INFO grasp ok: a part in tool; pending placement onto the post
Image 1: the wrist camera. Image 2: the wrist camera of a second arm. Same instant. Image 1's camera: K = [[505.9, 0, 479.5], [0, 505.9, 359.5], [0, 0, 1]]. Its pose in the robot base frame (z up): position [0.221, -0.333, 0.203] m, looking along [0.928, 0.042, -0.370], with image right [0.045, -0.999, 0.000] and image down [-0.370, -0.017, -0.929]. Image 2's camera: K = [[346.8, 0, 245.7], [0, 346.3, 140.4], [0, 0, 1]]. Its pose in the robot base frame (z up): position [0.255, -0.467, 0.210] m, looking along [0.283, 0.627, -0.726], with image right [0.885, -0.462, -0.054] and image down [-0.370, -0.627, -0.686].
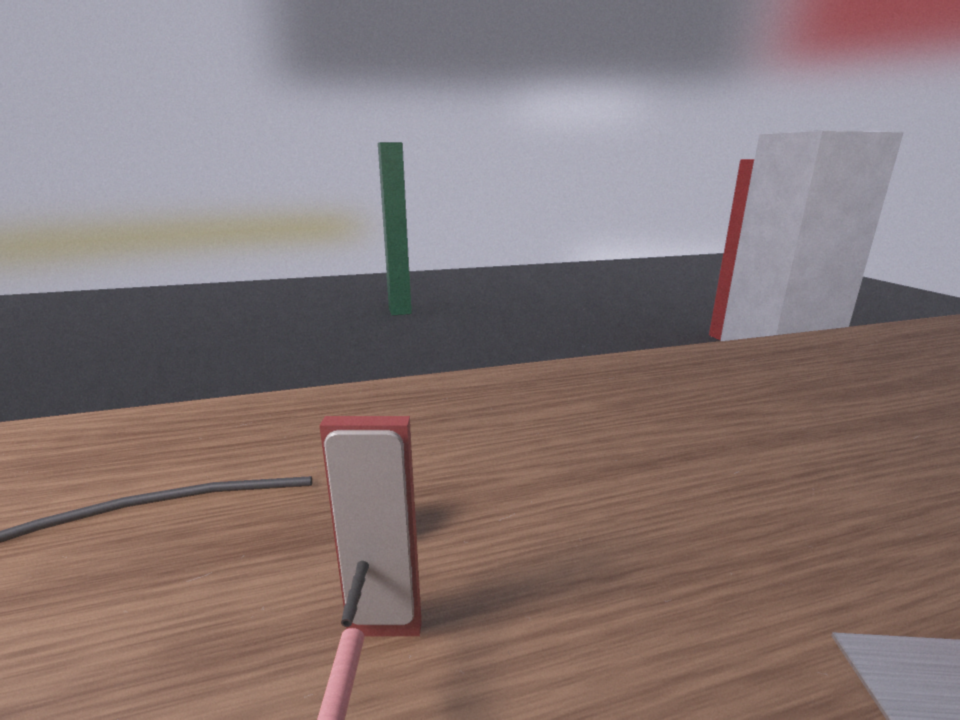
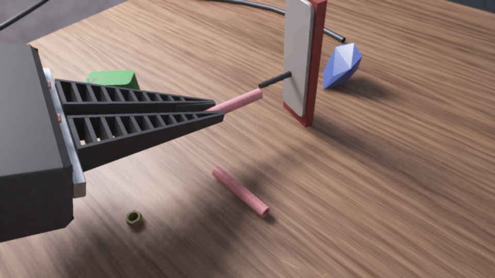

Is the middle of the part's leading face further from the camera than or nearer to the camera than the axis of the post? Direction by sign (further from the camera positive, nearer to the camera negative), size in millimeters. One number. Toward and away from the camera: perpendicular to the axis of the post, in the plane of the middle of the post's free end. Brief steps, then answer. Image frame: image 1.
Image 1: leading end at (353, 635), post at (346, 623)
Image 2: leading end at (260, 93), post at (259, 86)
Let g be the gap along the axis, d the offset away from image 1's camera, and s the offset to the right in image 1
s ≈ 3.7 mm
In image 1 it looks 3.5 mm out along the axis: 0.77 g + 0.64 d - 0.01 s = 3.5
In image 2 it looks 5.3 mm across the axis (down is positive): 0.52 d + 0.85 s = 5.3
Solving: g = 1.1 mm, d = 4.1 mm
Answer: +4.1
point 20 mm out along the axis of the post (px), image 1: (331, 674)
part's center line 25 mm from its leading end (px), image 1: (335, 703)
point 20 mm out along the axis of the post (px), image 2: (237, 95)
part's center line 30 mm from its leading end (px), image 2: (226, 107)
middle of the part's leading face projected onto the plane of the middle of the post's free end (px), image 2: (261, 92)
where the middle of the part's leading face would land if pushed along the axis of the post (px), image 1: (354, 632)
